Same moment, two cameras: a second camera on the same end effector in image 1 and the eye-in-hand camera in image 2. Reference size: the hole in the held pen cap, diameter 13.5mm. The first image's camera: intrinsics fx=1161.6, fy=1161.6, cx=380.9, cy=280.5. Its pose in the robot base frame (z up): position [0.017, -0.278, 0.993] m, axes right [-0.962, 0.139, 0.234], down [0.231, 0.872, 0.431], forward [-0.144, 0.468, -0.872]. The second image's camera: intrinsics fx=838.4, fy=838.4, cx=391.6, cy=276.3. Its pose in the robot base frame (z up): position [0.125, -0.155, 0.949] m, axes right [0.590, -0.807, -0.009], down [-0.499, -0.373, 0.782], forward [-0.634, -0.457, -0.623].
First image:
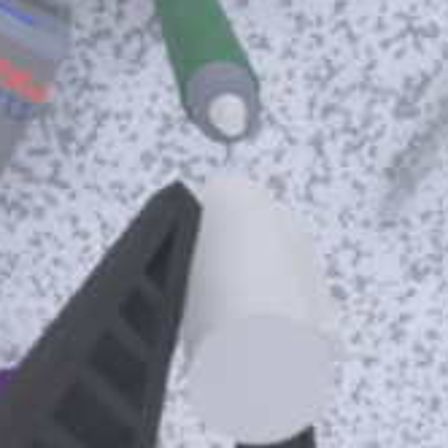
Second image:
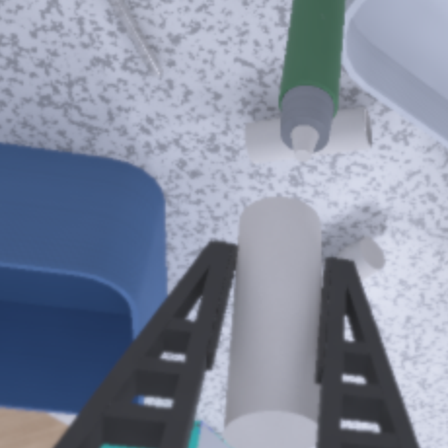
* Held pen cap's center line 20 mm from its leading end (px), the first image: x=241, y=283
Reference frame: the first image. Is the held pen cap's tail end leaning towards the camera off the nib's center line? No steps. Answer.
Yes
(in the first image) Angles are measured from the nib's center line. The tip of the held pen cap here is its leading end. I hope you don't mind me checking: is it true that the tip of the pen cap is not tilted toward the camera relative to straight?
Yes
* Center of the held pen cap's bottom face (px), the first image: x=230, y=228
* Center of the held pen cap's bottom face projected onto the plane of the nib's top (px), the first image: x=210, y=164
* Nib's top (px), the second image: x=302, y=156
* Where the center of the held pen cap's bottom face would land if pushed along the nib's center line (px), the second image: x=291, y=131
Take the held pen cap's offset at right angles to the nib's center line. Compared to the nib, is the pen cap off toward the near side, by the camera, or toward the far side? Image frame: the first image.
Toward the far side, 5.2 mm.
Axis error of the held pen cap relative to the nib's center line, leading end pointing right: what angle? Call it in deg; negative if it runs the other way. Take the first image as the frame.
2
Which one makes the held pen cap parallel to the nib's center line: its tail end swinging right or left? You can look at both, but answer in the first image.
Right
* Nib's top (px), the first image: x=233, y=125
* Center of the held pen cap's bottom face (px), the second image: x=280, y=223
